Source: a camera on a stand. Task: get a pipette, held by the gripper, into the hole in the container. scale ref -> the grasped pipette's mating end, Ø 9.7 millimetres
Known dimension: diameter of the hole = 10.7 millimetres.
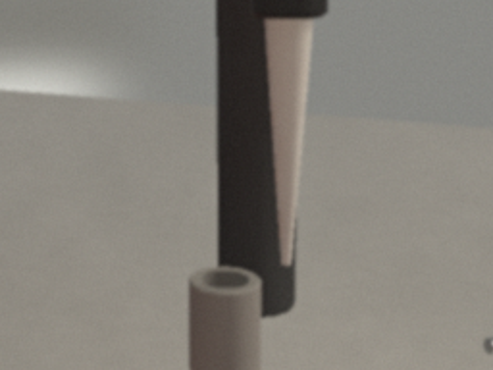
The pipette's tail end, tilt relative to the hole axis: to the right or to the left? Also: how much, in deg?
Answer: 0°

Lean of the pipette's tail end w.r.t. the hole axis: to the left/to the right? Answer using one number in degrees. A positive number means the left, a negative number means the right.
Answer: 0

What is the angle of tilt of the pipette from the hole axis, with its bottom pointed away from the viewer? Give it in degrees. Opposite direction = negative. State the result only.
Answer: 0

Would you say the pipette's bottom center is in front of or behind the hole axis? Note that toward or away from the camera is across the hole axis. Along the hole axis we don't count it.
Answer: in front

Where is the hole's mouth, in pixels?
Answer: (224, 279)

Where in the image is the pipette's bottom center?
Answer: (286, 263)

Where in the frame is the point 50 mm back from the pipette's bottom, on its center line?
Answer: (288, 26)

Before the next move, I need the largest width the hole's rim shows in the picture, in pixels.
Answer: 49 px

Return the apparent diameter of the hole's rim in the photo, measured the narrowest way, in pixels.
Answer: 18 px

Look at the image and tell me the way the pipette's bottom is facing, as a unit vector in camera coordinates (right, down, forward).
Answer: [0.02, 0.99, 0.16]

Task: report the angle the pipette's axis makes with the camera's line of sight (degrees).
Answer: 70°

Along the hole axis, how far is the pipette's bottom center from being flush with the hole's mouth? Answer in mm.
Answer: 5 mm

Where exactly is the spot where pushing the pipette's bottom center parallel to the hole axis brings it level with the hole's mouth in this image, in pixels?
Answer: (285, 286)

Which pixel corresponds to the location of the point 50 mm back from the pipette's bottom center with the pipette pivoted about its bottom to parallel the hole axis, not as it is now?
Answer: (288, 26)

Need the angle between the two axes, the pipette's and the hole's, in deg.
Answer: 0°
